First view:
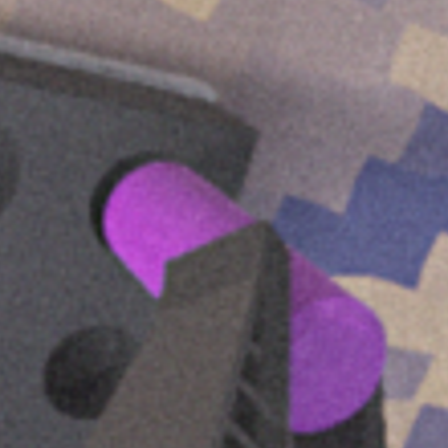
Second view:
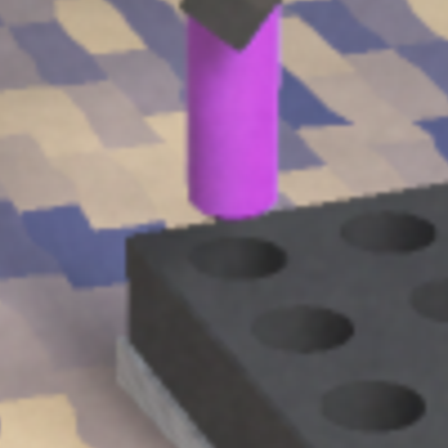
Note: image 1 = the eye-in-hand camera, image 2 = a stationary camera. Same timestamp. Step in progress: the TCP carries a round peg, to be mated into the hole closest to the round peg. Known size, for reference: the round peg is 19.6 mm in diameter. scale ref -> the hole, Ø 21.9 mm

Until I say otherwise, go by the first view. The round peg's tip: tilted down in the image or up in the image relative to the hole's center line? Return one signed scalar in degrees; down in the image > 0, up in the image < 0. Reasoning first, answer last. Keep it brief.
Tip at (155, 212)
50 mm back along its center line: (284, 330)
If it were straight, that would be at (288, 335)
The difference has a component of 5.8 px up in the image
At about 6.26 px/mm, that's 5.8 / 6.26 = 0.9 mm
Its rear end leans asin(0.9 / 50) = 1° that way, so its tip points down in the image
Final answer: 1
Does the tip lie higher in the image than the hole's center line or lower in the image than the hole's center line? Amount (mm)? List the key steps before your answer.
Tip at (155, 212), hole at (142, 205)
Gap along the axis ≈ 15.7 mm
Pushed straight in, it lands at (124, 183)
Its miss has a component of 25.4 px up in the image
Scale that way ≈ 4.87 px/mm
Offset = 25.4 / 4.87 = 5.2 mm
Final answer: higher, 5.2 mm
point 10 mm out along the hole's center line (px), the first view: (162, 224)
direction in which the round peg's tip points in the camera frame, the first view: [-0.47, -0.27, 0.84]
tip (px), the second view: (232, 204)
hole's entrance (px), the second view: (238, 258)
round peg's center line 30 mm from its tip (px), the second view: (232, 76)
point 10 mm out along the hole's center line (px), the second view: (239, 216)
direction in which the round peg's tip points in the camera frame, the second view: [0.01, 0.83, 0.56]
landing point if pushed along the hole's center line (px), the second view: (231, 270)
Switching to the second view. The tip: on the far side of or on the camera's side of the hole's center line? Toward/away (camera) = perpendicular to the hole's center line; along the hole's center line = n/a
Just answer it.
camera's side
